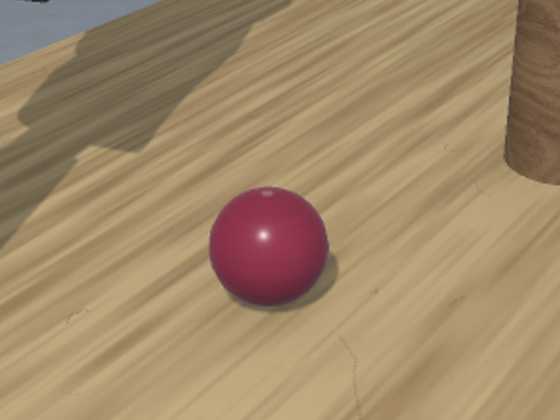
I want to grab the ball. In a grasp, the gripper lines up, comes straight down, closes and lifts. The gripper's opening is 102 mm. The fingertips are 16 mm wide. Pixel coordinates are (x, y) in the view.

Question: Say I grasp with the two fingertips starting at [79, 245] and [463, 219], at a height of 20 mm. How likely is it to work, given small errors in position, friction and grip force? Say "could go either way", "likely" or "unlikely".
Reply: could go either way
